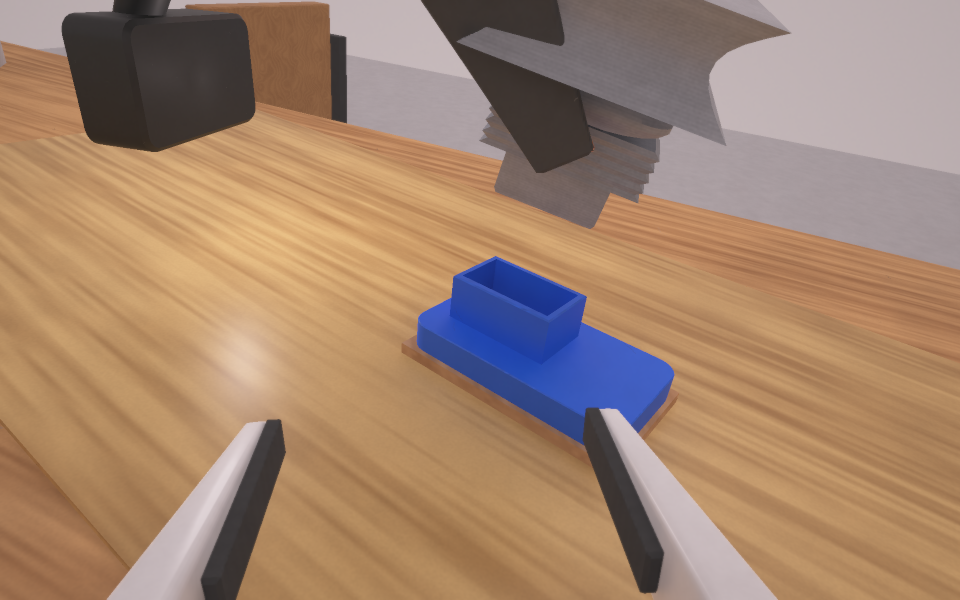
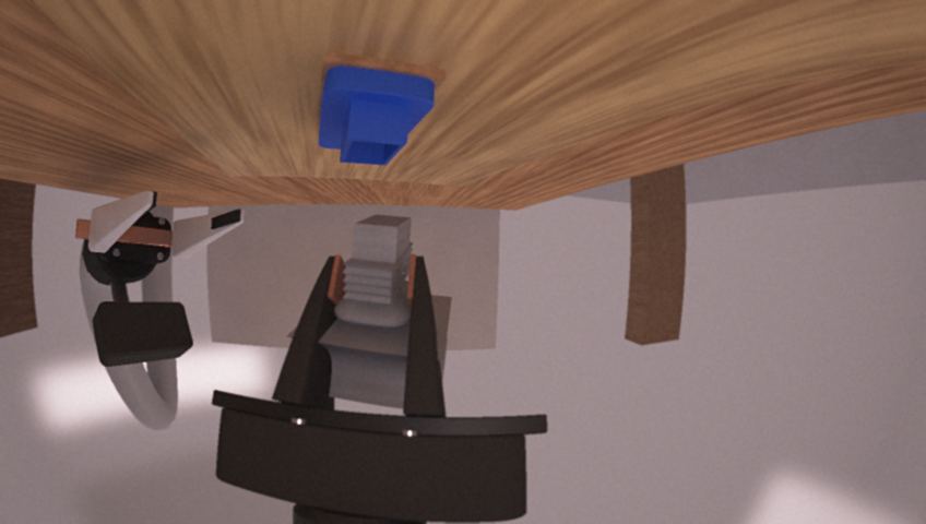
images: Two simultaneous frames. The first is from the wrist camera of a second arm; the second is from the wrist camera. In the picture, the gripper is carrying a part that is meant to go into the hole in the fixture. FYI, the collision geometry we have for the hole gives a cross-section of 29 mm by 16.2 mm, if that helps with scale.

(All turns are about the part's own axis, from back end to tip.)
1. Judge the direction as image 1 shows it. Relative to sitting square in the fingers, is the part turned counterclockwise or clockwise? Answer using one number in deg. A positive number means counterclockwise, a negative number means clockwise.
1

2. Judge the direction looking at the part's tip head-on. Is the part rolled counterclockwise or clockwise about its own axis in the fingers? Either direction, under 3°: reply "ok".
ok

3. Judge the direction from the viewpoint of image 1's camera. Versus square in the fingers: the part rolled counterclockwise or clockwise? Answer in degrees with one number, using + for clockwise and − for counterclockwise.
-1
